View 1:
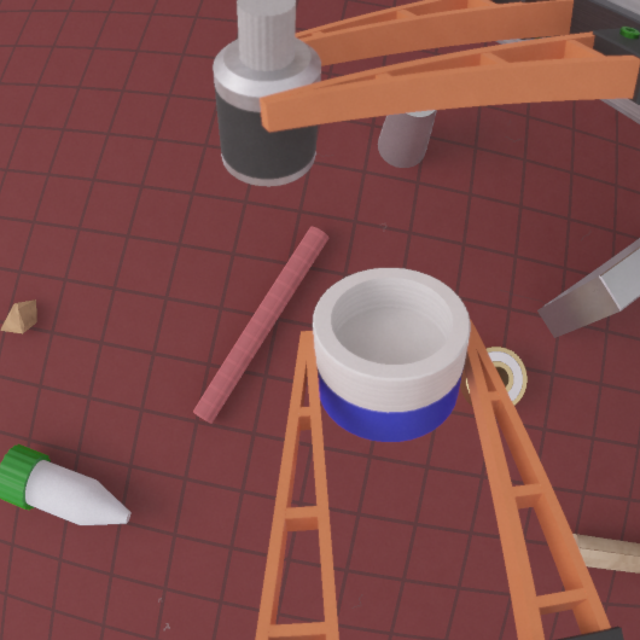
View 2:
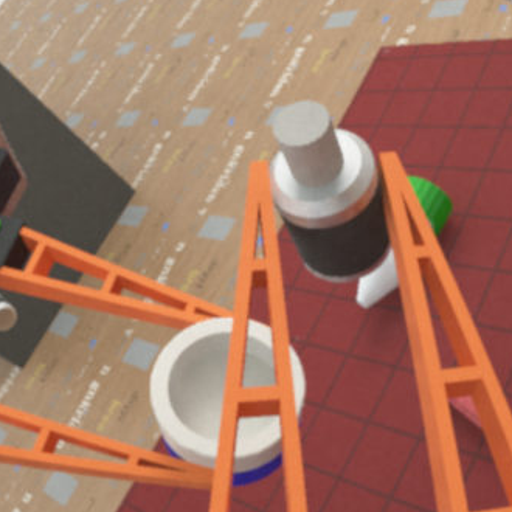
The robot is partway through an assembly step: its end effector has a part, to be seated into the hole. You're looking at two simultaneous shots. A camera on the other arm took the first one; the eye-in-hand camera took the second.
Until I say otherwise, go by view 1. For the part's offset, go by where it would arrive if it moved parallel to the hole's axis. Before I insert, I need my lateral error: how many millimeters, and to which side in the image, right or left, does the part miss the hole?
25.5 mm, left
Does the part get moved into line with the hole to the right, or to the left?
right
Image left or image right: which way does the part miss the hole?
Image left
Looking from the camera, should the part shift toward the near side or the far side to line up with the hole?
Near side
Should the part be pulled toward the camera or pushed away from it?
pulled
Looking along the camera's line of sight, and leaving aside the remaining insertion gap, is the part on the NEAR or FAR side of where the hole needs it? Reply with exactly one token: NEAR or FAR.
FAR
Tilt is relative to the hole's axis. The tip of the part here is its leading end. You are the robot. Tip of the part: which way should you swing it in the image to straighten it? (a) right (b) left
a
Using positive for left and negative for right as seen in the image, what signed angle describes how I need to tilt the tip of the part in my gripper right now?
-6°
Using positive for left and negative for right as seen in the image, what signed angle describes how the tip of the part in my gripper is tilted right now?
6°
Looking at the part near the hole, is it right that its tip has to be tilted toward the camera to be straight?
Yes
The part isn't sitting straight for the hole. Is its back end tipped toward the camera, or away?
Toward
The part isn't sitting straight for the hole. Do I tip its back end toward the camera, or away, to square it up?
Away
